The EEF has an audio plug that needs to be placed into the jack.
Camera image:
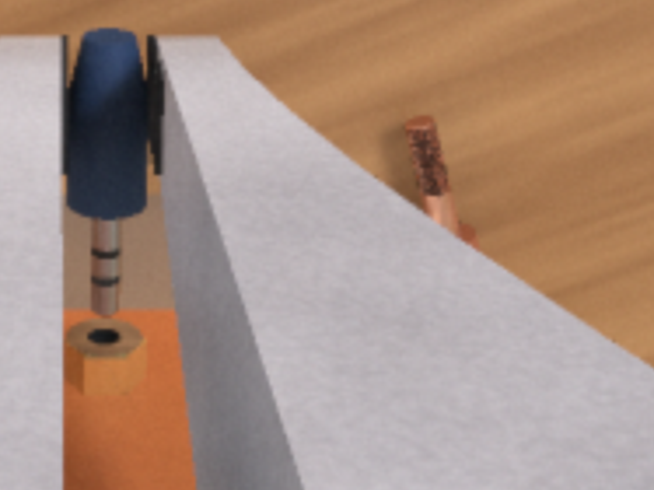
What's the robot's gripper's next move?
It's lined up and straight, so slide it straight in.
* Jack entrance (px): (104, 336)
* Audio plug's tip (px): (104, 311)
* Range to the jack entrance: 17.1 cm
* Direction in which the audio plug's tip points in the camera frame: [-0.01, 0.96, 0.27]
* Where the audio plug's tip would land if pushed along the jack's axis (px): (104, 336)
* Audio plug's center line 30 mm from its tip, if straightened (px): (106, 72)
